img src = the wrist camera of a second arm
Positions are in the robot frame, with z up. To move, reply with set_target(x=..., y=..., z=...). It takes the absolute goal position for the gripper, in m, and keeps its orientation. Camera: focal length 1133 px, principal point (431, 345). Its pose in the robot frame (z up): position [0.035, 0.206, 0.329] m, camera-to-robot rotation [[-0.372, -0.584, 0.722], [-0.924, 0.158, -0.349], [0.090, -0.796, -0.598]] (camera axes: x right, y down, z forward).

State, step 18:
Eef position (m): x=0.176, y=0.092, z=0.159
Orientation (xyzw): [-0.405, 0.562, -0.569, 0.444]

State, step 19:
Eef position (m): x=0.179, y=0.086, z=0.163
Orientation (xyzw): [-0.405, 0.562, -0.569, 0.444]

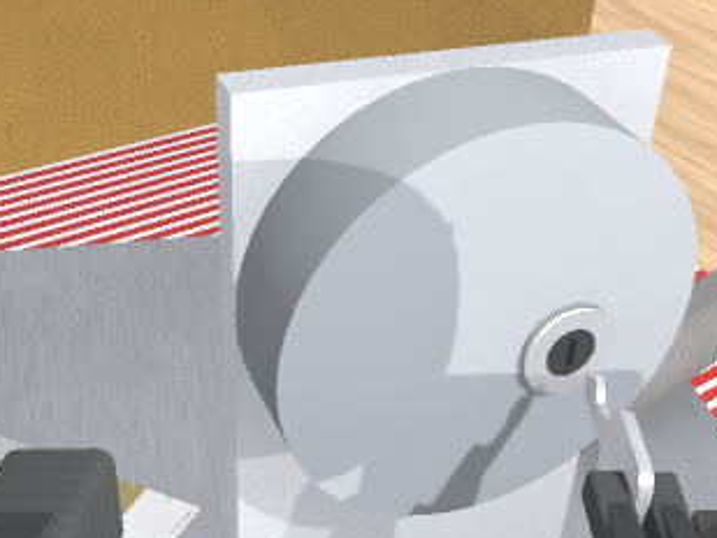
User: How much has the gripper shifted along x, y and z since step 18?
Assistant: x=0.003, y=-0.006, z=0.004
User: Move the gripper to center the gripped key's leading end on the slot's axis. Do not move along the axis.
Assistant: set_target(x=0.179, y=0.082, z=0.159)
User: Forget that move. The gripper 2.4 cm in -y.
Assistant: set_target(x=0.179, y=0.062, z=0.163)
